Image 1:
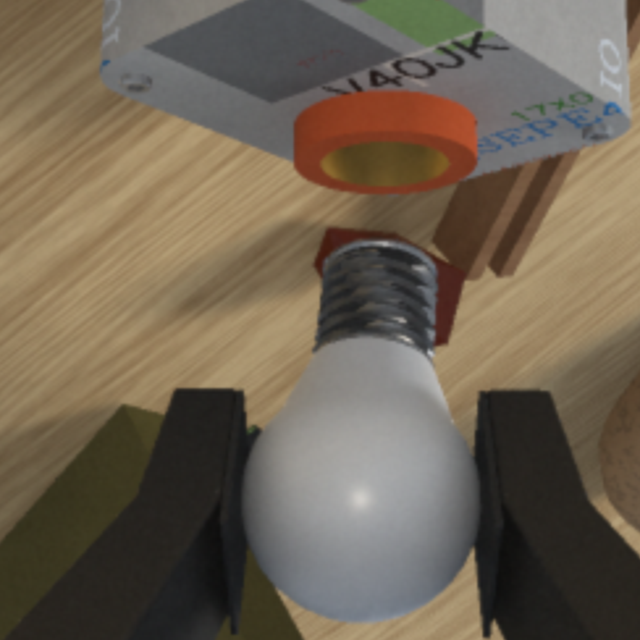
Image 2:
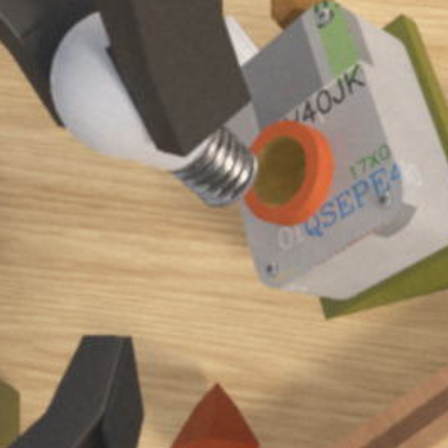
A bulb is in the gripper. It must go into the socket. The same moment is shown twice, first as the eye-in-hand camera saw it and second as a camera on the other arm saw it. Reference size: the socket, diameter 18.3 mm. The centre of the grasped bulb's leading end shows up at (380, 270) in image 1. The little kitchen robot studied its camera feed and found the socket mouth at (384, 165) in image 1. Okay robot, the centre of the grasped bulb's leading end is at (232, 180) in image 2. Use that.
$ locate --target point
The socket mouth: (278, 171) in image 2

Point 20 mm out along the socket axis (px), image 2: (221, 152)
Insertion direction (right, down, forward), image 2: [0.67, 0.11, 0.73]
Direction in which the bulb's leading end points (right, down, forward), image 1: [0.10, -0.84, 0.54]
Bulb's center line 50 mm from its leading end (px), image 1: (351, 604)
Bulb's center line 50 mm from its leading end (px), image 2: (77, 41)
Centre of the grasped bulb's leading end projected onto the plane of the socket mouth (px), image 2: (271, 192)
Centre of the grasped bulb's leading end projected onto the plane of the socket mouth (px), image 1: (380, 178)

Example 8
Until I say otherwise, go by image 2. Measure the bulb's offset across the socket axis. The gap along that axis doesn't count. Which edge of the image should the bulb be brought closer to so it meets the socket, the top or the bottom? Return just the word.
top

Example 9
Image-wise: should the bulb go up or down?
Up
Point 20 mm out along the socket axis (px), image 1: (384, 301)

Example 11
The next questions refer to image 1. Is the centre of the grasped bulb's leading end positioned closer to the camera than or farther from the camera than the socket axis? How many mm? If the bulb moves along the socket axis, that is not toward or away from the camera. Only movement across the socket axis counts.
Farther, 5.5 mm

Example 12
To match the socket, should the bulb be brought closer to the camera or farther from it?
Closer
